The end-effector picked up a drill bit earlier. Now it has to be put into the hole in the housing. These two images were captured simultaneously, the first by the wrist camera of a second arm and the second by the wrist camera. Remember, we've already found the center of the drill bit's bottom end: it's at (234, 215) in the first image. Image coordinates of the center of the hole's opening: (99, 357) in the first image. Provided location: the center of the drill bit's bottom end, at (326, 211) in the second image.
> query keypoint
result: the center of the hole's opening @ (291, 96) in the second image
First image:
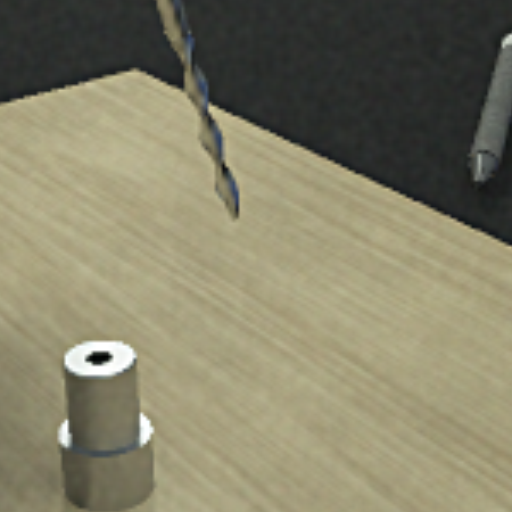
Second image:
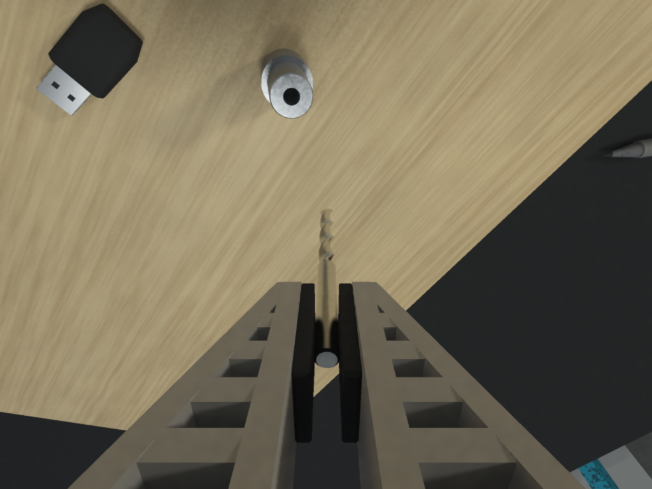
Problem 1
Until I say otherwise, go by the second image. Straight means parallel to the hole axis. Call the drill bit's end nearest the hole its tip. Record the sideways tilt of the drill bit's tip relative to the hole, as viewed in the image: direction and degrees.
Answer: Right, 6.0°
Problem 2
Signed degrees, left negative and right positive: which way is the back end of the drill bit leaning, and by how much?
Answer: -6.0°
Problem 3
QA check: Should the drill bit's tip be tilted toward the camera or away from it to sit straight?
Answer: The tip should be tilted 13.7° toward the camera.
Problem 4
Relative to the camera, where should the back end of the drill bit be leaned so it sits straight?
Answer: Away from the camera
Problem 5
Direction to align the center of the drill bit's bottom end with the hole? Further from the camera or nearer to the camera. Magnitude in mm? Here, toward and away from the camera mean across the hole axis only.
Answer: Nearer, 25.6 mm
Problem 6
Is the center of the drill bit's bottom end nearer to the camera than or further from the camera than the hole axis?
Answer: Further
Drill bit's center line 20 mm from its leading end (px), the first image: (203, 111)
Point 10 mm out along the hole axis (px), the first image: (95, 309)
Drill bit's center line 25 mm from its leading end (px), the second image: (326, 249)
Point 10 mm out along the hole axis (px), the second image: (294, 106)
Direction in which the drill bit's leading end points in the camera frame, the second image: [0.00, -0.43, 0.90]
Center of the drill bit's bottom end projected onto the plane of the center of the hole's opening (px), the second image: (313, 169)
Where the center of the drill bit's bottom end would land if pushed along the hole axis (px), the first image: (237, 361)
